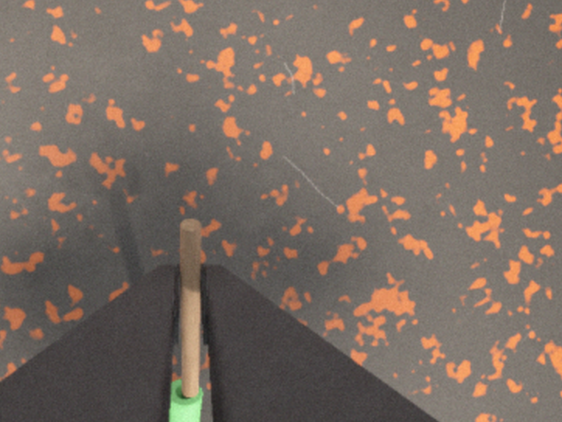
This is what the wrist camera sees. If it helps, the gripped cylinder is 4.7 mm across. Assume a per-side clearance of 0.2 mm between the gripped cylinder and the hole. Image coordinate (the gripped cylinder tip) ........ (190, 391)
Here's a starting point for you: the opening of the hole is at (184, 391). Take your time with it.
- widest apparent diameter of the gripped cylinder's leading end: 17 px
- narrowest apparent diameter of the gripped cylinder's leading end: 14 px
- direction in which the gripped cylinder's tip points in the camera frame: [0.00, 0.85, 0.52]
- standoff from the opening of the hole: 0.0003 m
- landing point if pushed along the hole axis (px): (190, 391)
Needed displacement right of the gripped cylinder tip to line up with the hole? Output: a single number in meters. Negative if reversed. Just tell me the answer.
-0.0016
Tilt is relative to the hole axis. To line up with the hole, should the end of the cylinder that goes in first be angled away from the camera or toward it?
toward
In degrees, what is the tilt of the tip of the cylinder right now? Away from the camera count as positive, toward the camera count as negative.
+2°
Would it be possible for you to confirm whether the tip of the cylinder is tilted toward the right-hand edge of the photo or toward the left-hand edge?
It is tilted toward the right-hand edge.
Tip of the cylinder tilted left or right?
Right
